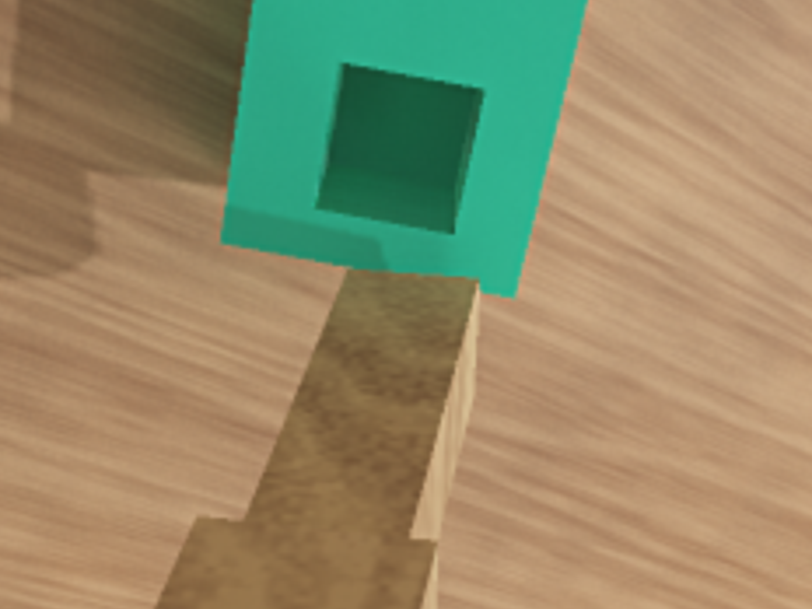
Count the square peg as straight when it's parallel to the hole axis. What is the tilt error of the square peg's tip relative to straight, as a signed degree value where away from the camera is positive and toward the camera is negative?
-9°
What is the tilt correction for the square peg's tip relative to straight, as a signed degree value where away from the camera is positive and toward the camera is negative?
+9°
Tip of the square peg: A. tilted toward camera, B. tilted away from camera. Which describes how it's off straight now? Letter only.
A
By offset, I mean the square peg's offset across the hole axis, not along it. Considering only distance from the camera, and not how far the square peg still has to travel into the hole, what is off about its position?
It is too far from the camera
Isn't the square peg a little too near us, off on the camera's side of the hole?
No
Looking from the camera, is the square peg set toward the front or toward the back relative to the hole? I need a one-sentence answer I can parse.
It is set toward the back.
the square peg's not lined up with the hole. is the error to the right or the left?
to the right
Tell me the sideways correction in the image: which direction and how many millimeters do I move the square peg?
Left, 5.1 mm
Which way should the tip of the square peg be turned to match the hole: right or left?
Left
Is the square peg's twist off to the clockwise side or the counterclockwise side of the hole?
counterclockwise
